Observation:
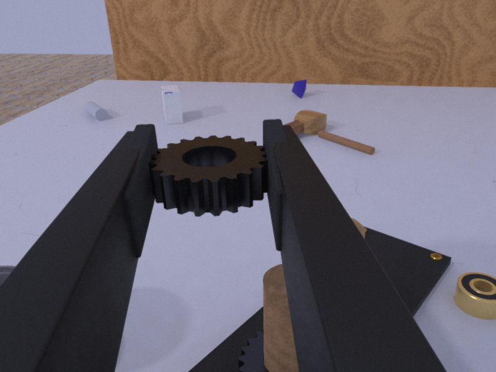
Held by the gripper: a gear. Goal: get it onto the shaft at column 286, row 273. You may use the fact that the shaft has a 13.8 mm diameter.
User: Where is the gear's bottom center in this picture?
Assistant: [211, 187]

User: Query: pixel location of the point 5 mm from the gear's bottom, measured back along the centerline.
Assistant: [210, 170]

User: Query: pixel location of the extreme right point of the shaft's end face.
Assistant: [302, 273]

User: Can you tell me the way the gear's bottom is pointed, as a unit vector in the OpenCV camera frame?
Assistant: [0.03, 0.89, 0.45]

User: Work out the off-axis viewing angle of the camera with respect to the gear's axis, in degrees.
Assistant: 63

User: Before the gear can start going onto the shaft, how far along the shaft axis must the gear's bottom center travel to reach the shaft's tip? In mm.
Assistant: 29 mm

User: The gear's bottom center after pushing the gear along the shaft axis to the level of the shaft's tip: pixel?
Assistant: [217, 274]

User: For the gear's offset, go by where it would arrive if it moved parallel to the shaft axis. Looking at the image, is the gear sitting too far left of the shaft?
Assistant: Yes
